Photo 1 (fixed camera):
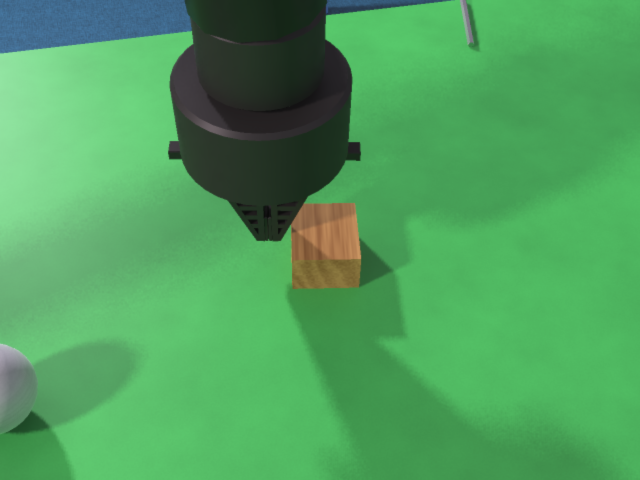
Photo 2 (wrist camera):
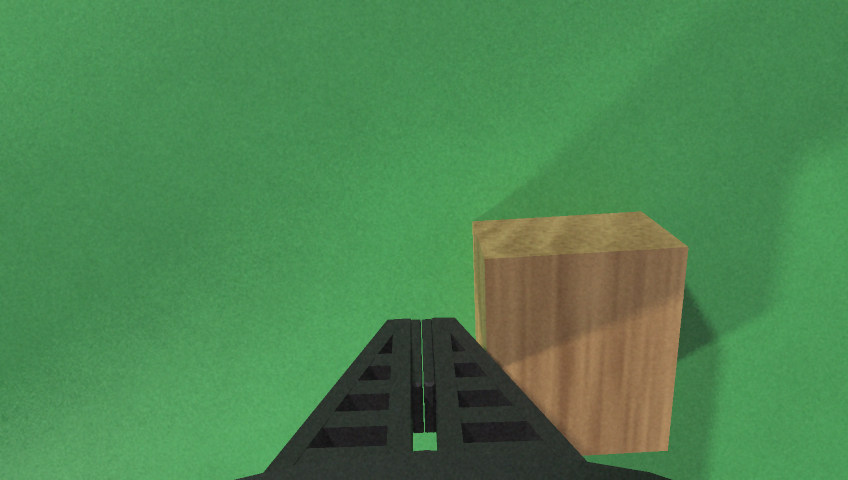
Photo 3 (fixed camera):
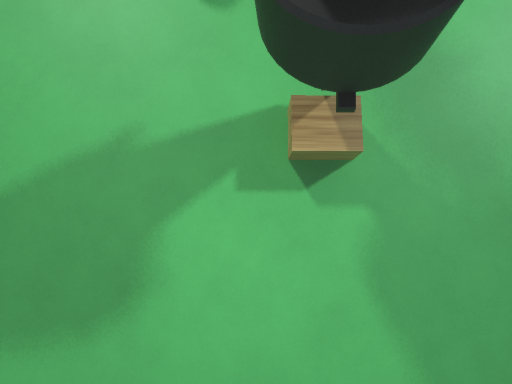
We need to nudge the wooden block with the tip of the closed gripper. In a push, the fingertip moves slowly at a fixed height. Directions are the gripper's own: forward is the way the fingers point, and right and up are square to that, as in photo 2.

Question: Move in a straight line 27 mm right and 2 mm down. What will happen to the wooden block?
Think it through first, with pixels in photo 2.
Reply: The push goes from (421, 341) to (553, 347).
In photo 2, it goes mostly right.
The center of mass is at (567, 332). Projected to the push's height, it's at (575, 347).
The push's line passes through the center of mass.
Pushing right, through the center of mass, slides it with almost no turn.
Answer: It slides along with almost no turn.
